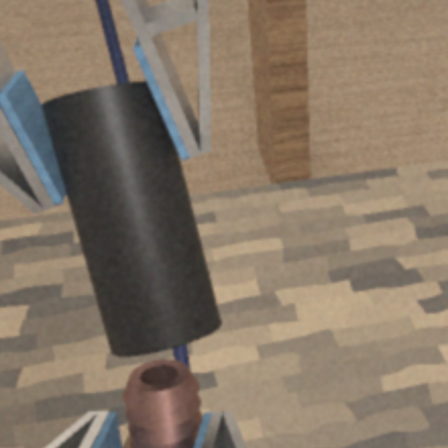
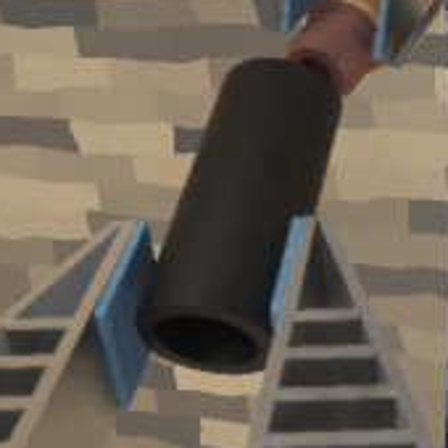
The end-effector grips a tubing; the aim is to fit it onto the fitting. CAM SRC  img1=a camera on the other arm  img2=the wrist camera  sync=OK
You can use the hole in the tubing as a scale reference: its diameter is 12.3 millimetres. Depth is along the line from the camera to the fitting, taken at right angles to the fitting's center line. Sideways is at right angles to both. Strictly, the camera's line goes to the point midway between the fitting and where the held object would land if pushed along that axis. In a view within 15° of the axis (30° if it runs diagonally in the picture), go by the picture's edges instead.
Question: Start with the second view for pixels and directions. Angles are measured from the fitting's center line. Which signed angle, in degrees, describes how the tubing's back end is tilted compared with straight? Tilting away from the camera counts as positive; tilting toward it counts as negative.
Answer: +8°
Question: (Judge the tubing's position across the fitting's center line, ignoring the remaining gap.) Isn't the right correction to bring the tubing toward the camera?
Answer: Yes
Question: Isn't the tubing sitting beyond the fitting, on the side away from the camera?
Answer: Yes
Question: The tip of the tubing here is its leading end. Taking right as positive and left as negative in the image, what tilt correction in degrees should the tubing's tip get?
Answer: 19°
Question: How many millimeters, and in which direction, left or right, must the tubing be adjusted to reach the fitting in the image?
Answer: 1.3 mm, right
